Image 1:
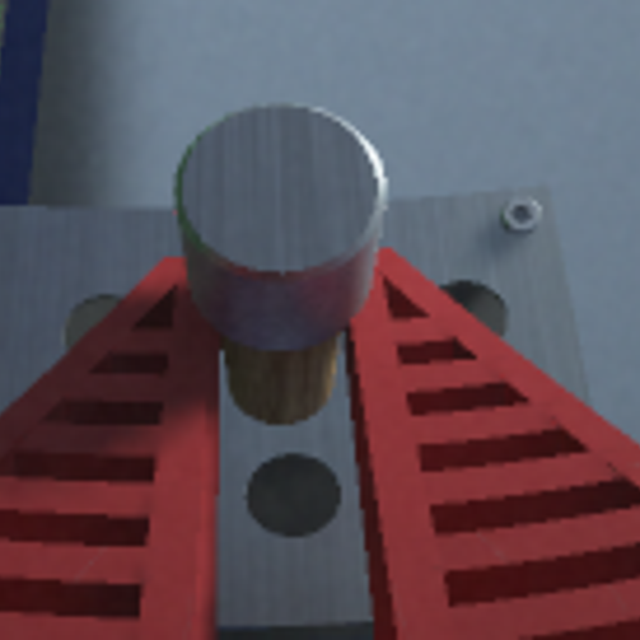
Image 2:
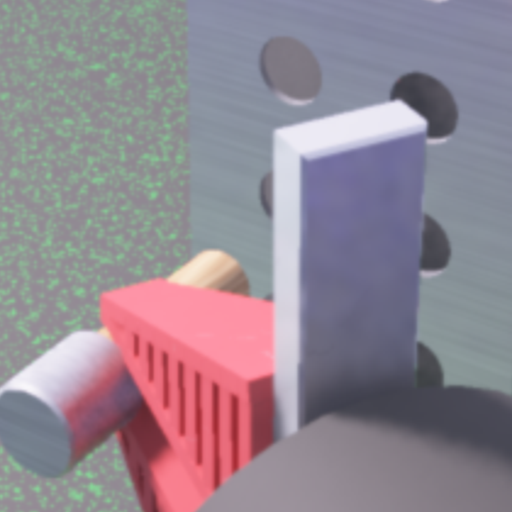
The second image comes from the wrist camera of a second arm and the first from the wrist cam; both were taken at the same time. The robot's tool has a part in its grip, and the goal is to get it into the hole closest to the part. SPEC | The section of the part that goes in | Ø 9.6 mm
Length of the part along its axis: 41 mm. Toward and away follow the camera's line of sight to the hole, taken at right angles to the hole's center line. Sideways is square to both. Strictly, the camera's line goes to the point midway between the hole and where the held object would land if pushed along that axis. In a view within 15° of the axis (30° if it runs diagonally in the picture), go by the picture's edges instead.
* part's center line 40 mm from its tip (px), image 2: [38, 427]
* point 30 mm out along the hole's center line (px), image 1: [292, 445]
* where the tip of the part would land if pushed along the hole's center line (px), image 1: [285, 501]
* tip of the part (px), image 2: [221, 281]
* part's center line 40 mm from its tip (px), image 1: [279, 195]
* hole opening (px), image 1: [293, 495]
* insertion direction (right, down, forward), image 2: [0.56, -0.36, 0.75]
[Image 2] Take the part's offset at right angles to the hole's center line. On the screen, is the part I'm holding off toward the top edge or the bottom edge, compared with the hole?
bottom
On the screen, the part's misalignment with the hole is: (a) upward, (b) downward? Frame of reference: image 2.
(b) downward
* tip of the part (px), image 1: [280, 378]
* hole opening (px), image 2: [423, 108]
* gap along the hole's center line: 60.0 mm
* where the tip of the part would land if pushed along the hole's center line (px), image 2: [427, 114]
